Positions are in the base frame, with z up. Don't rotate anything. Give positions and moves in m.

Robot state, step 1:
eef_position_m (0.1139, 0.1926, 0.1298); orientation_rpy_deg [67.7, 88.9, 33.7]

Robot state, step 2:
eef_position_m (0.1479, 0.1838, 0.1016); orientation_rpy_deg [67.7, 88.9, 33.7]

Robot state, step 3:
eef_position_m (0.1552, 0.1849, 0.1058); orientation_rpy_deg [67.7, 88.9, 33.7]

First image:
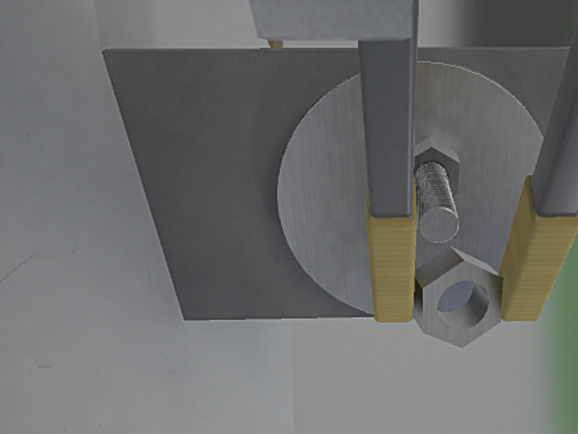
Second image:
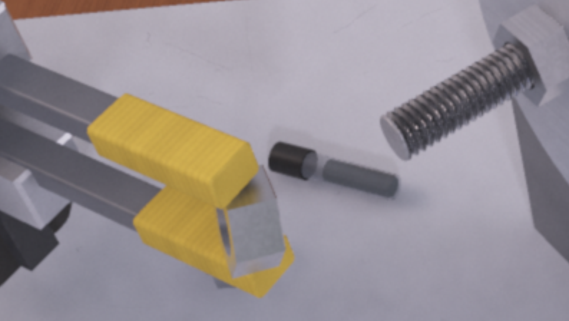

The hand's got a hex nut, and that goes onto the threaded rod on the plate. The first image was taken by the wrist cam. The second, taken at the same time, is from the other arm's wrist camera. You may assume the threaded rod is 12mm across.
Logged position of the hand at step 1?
(0.1139, 0.1926, 0.1298)
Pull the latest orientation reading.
[67.7, 88.9, 33.7]
